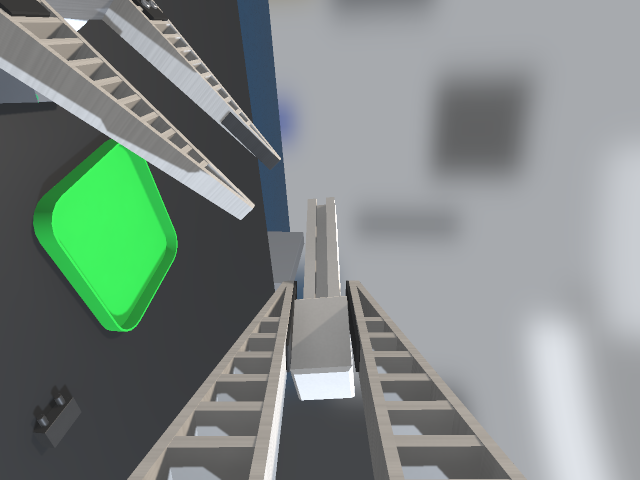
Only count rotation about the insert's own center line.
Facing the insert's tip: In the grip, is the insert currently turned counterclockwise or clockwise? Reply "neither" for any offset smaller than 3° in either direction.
Clockwise
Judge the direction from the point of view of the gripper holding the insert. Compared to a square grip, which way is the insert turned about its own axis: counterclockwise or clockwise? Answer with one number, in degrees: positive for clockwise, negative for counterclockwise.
-7
